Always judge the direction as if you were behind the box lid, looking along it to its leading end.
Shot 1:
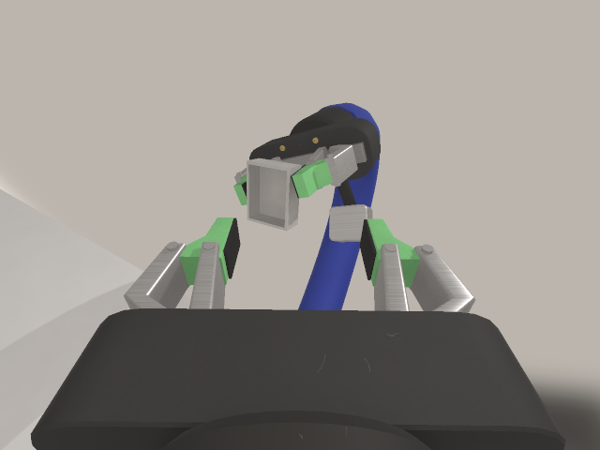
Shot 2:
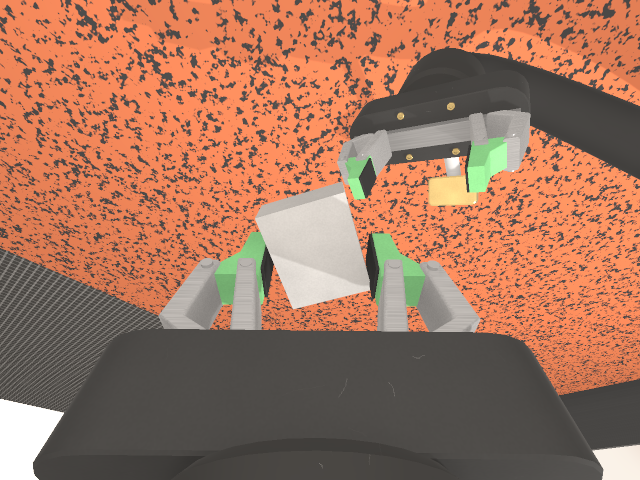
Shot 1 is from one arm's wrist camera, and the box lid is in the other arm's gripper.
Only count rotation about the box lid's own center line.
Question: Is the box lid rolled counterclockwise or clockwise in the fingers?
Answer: counterclockwise
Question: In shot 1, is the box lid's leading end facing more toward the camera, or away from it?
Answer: toward
